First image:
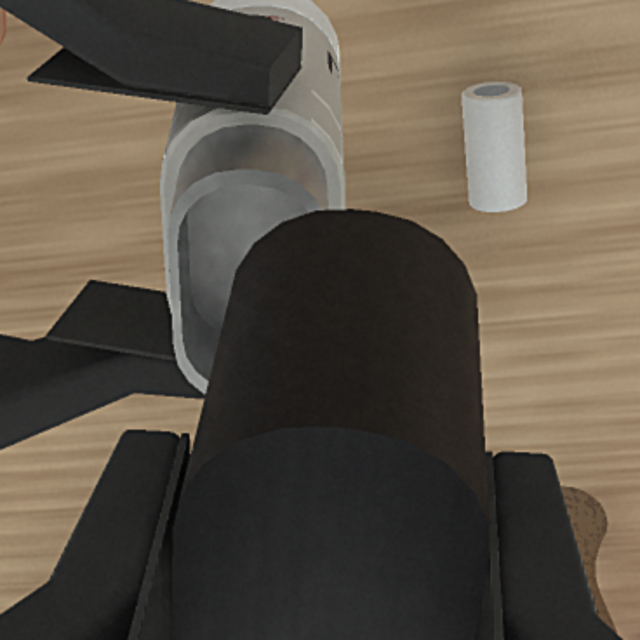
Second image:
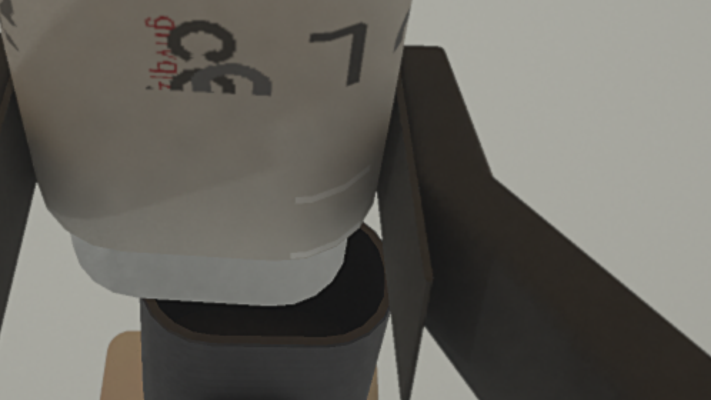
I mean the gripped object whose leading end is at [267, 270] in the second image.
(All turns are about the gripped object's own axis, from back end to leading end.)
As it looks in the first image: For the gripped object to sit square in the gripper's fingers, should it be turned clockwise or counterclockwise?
counterclockwise

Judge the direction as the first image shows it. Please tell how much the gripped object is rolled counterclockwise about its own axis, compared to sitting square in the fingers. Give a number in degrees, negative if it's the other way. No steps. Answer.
-3

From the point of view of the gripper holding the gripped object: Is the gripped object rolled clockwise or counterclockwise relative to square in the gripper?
clockwise
